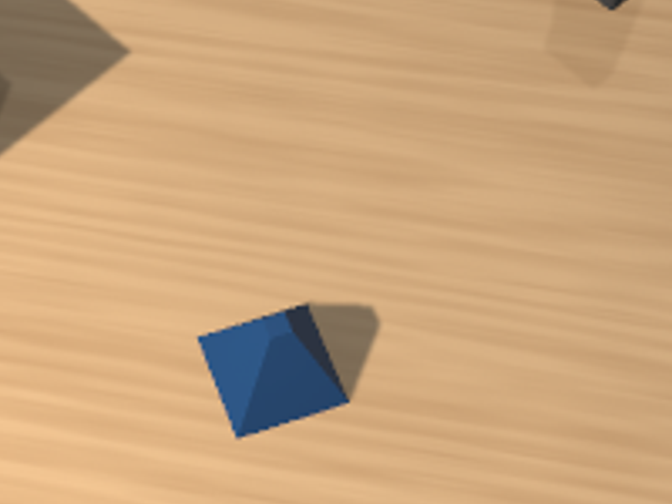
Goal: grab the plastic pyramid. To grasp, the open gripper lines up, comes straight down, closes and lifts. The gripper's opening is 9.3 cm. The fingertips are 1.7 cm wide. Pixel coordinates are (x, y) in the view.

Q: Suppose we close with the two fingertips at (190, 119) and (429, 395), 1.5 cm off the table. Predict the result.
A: The fingers miss it, and close on air.
